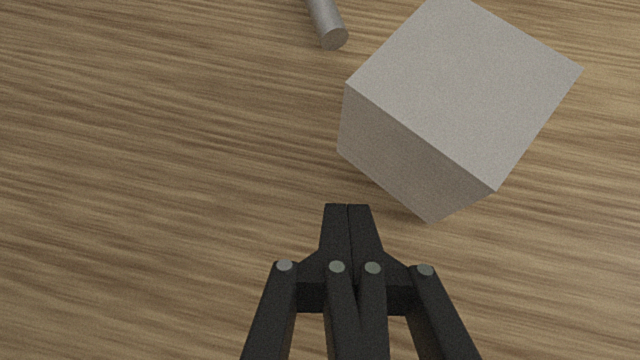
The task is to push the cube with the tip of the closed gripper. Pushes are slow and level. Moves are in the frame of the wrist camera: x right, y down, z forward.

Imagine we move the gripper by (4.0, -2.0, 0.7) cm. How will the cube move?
It slides, and turns counterclockwise by about 20° (seen from above).
